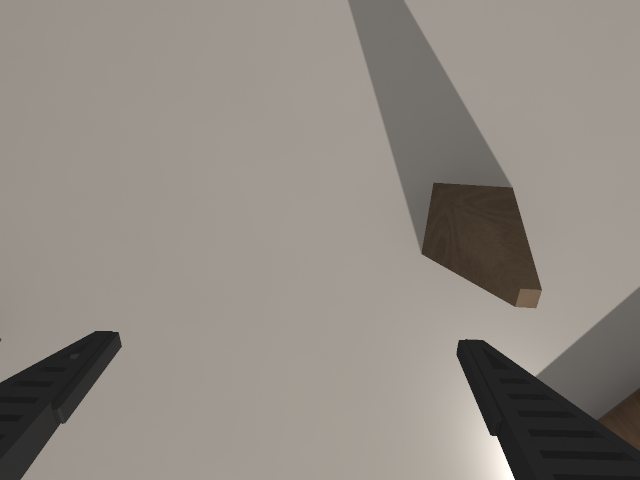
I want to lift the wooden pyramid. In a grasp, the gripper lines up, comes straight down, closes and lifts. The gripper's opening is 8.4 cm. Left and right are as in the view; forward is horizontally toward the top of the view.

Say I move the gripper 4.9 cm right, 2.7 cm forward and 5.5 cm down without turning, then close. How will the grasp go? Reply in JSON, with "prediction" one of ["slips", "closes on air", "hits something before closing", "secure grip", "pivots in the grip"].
{"prediction": "closes on air"}

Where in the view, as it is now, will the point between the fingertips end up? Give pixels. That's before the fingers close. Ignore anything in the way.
[444, 180]

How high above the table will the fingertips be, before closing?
1.8 cm
